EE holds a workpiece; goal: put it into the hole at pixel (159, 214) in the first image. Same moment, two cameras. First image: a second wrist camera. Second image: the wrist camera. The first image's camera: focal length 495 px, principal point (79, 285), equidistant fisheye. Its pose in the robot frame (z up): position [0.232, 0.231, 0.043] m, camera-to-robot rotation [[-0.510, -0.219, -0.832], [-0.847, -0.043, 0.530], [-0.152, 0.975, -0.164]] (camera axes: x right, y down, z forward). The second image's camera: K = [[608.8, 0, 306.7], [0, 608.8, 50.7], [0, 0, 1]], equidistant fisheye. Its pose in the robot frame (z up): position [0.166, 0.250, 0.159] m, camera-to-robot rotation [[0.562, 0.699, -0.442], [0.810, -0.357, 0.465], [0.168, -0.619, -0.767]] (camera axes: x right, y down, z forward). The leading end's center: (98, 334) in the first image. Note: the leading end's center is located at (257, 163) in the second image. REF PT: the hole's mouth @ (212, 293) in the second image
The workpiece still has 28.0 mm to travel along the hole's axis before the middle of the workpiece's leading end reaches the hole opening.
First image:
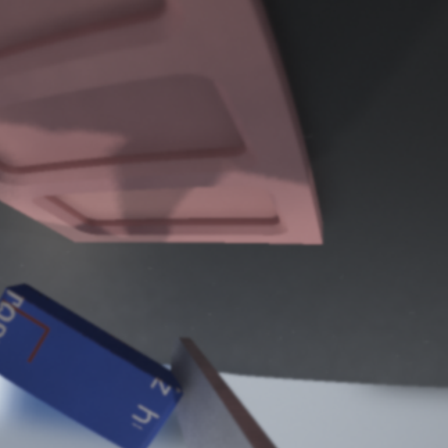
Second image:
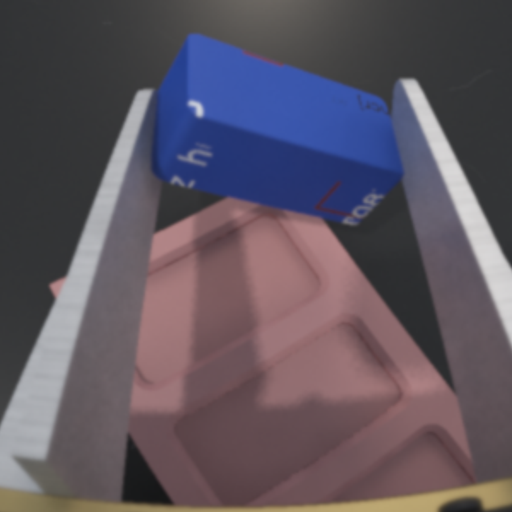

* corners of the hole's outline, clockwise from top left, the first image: (34, 199), (262, 189), (281, 233), (88, 233)
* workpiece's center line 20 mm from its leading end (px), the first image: (61, 394)
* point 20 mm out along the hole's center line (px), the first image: (149, 298)
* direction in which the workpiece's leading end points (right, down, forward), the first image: [0.51, -0.86, -0.09]
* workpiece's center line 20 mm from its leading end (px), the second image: (300, 106)
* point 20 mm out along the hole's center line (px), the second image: (214, 269)
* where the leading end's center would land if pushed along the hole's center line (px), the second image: (247, 210)
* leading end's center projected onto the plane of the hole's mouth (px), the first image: (112, 235)

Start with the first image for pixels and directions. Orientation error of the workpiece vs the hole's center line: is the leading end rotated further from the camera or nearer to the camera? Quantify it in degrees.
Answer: nearer, 13°

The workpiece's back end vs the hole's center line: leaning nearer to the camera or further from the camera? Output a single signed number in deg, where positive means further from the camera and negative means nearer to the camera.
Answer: 13

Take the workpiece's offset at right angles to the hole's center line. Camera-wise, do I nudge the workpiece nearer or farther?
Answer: nearer

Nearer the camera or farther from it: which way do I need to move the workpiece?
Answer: Nearer the camera.

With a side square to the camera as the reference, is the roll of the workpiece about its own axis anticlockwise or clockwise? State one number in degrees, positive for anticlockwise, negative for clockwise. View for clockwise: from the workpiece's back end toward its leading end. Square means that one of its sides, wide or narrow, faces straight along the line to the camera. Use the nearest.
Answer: -2

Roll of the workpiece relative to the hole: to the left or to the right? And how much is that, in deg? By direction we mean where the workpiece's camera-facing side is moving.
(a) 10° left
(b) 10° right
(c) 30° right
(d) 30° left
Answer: c

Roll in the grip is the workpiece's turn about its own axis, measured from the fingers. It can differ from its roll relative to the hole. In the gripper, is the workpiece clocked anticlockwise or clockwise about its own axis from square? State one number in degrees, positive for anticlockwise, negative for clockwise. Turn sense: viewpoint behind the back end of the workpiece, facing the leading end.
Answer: 6

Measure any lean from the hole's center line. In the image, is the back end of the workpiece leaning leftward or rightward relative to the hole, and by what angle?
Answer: Leftward, 23°

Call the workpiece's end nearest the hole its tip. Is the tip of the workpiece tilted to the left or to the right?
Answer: The tip is tilted to the right.
